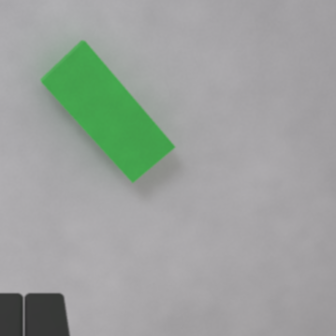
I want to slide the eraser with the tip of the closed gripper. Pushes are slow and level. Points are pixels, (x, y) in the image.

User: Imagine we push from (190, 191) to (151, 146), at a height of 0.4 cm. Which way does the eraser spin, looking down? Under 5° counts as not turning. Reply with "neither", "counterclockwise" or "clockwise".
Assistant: neither
